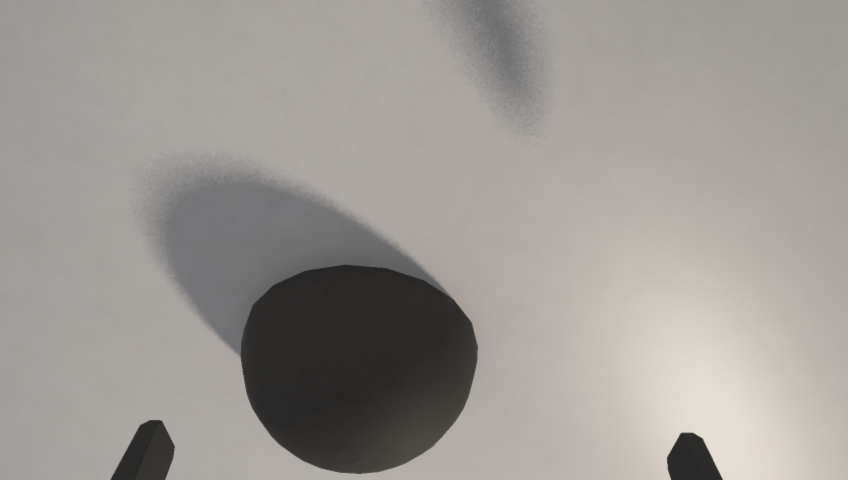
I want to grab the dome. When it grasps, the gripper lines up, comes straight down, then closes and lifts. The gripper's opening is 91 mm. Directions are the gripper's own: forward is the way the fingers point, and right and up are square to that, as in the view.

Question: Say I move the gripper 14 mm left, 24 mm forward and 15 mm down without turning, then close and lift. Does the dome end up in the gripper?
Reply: Yes
